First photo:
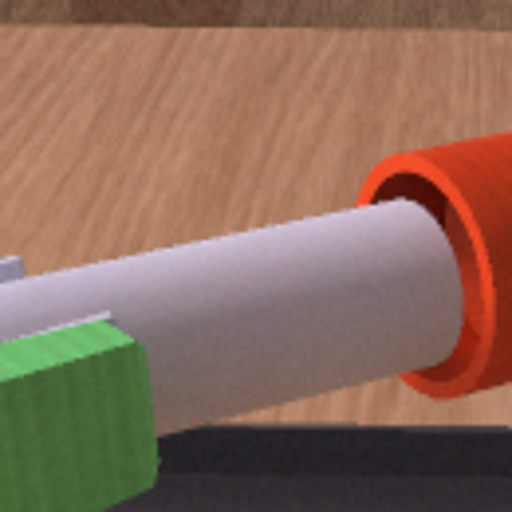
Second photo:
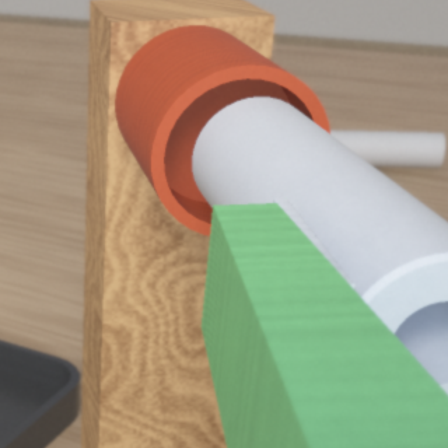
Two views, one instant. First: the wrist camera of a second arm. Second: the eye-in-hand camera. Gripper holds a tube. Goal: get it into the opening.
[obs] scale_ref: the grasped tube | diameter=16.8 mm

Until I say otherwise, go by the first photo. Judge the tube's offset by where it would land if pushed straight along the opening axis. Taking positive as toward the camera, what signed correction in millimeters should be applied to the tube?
-1.2 mm
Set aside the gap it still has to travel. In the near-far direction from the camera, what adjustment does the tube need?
Move it farther from the camera.
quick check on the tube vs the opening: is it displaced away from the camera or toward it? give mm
toward the camera, 1.2 mm
